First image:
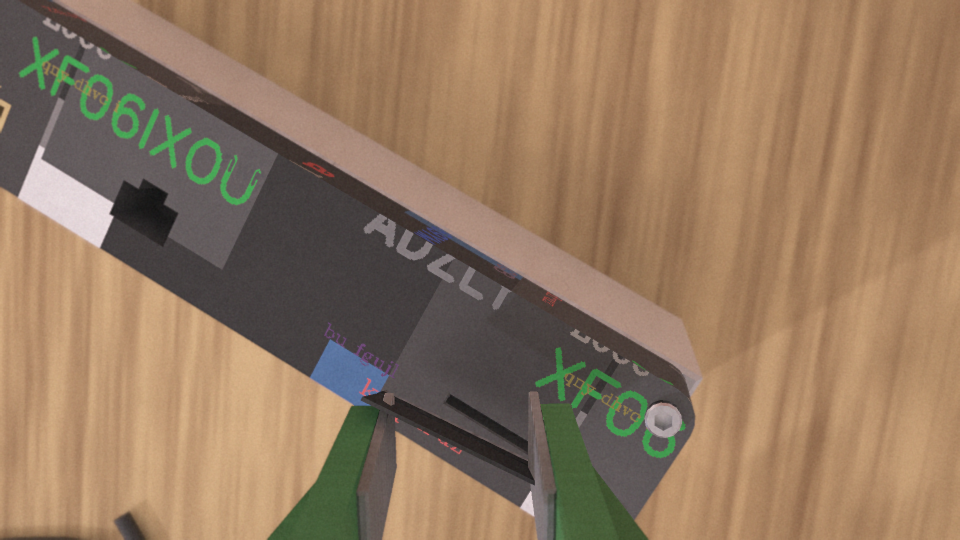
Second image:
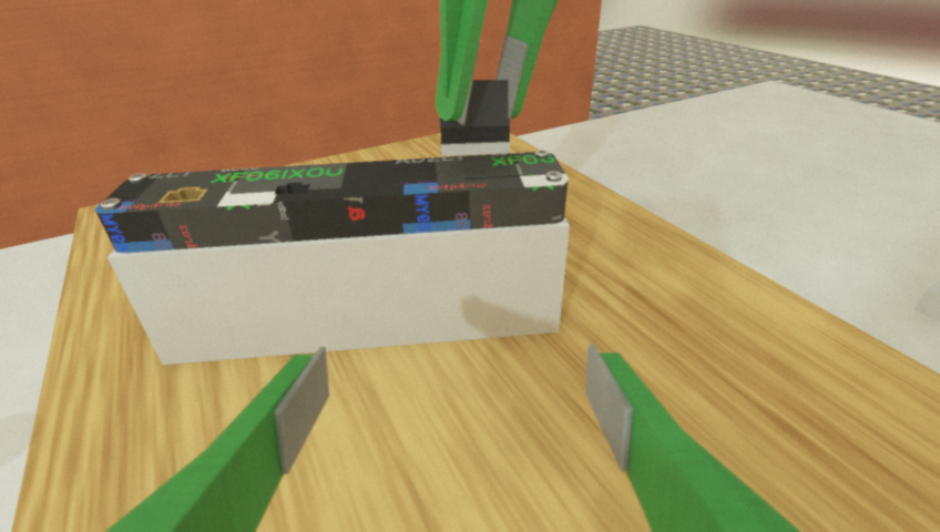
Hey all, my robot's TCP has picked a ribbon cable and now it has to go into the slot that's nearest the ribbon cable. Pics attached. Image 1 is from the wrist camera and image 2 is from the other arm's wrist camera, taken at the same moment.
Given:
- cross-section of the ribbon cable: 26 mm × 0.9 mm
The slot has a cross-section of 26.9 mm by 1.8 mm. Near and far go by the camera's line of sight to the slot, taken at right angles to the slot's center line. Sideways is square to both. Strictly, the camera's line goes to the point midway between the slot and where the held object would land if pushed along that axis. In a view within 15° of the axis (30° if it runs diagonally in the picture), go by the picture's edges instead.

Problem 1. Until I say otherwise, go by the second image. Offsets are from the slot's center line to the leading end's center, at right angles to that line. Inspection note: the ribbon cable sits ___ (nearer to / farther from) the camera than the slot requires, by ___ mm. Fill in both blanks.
Nearer to, 0.9 mm

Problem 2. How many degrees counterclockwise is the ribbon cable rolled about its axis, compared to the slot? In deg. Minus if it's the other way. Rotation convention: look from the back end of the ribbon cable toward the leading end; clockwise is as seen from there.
5.0

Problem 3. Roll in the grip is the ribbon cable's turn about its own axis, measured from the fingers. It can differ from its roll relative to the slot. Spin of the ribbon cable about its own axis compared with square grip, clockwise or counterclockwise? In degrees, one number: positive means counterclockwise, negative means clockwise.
-26.1

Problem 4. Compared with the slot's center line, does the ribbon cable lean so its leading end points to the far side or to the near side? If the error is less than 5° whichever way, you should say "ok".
Near side

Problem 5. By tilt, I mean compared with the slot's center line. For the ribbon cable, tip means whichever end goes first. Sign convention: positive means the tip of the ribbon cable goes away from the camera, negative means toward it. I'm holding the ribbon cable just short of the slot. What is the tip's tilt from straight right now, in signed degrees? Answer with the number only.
-18.5

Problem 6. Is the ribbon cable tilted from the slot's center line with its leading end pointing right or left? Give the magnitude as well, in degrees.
0.8° right

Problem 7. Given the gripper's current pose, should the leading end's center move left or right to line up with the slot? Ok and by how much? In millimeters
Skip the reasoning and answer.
9.4 mm right

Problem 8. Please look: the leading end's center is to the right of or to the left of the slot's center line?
Left
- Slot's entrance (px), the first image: (512, 438)
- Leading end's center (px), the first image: (455, 427)
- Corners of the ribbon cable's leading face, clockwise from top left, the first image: (387, 390), (527, 458), (524, 463), (385, 395)
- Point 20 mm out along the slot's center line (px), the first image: (494, 484)
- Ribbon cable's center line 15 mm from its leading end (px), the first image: (452, 434)
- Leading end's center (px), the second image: (476, 154)
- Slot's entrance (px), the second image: (500, 176)
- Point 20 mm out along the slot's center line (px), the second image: (501, 125)
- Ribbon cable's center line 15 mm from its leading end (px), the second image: (475, 112)
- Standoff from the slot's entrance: 9.4 mm
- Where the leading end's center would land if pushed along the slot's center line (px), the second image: (476, 177)
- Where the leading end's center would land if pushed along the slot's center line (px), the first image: (467, 409)
